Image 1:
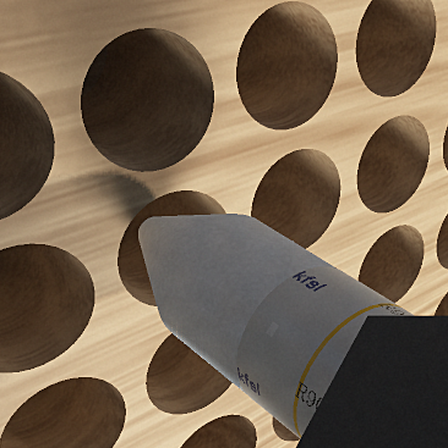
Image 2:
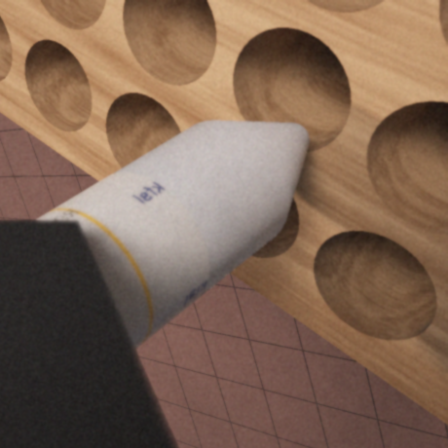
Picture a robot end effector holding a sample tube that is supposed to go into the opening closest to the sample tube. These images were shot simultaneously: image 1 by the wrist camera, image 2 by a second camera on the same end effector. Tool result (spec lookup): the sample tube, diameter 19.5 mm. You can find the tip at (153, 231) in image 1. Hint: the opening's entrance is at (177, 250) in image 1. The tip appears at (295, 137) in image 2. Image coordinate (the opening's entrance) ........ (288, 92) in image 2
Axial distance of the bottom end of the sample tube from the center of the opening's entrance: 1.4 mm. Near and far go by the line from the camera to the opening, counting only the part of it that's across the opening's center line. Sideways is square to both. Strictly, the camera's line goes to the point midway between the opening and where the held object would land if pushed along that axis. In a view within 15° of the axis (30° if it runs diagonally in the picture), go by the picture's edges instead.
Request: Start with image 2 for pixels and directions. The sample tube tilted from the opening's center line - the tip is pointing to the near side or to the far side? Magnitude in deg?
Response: 0°
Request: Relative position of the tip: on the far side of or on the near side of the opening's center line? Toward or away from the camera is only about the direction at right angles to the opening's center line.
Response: far side
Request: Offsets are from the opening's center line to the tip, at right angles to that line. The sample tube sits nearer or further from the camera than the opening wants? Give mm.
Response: Further, 2.6 mm.
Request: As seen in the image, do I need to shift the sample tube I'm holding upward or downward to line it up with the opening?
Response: upward
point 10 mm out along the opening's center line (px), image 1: (214, 276)
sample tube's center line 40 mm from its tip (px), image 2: (121, 258)
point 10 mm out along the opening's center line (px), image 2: (250, 116)
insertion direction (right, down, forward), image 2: [0.73, -0.45, 0.52]
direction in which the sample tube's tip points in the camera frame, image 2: [0.73, -0.45, 0.52]
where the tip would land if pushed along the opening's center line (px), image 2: (300, 134)
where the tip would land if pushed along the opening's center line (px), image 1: (148, 228)
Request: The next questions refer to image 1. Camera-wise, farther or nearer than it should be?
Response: Nearer
